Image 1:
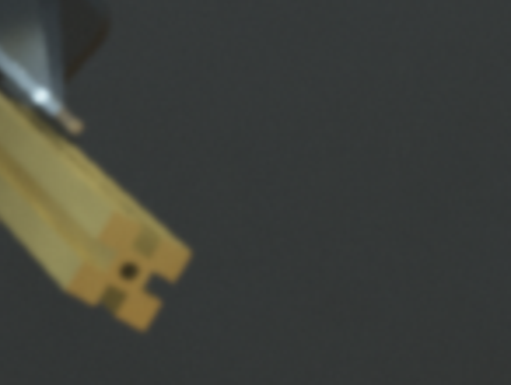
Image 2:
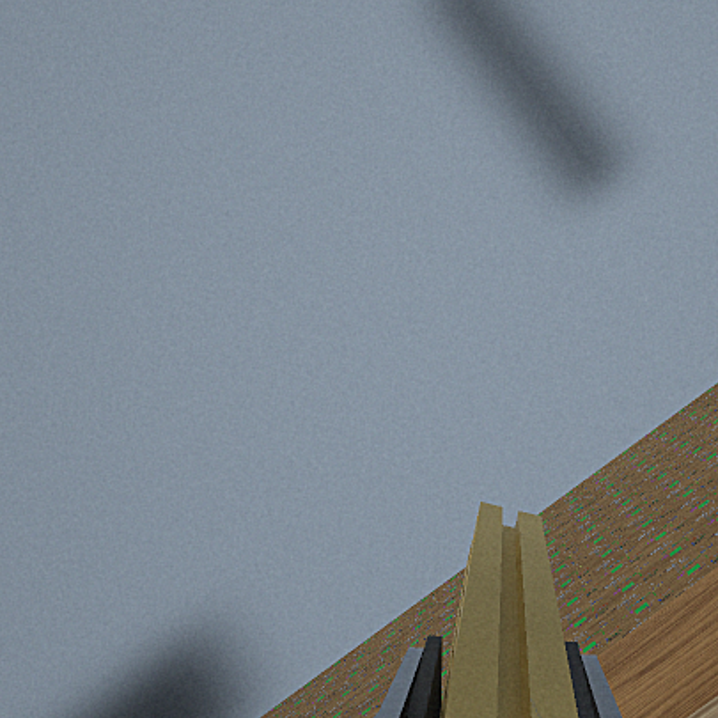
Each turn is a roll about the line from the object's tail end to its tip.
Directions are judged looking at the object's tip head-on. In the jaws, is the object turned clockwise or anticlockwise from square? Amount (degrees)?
anticlockwise, 12°
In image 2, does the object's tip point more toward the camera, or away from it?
away
